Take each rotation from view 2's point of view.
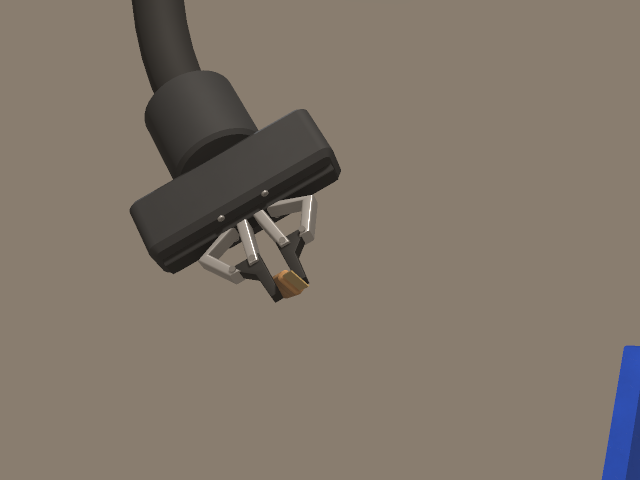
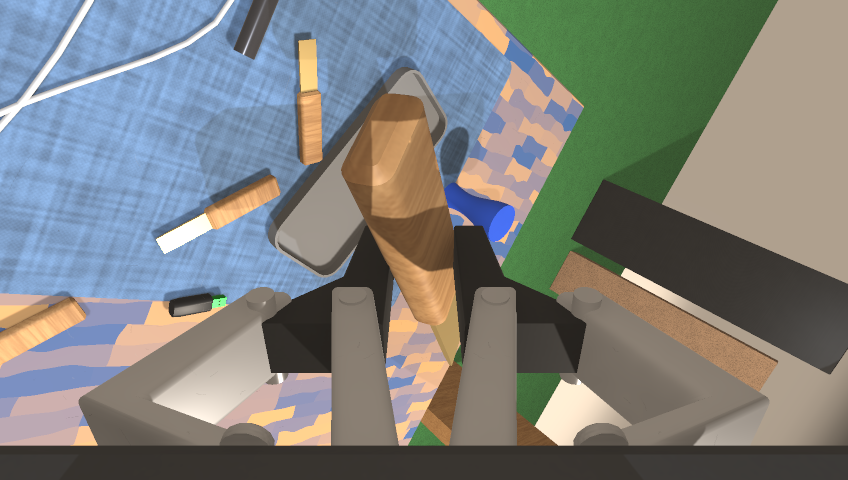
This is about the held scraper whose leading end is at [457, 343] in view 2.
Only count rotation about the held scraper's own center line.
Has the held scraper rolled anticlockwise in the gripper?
no
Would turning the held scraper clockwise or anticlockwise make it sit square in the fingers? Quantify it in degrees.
19.2 deg anticlockwise
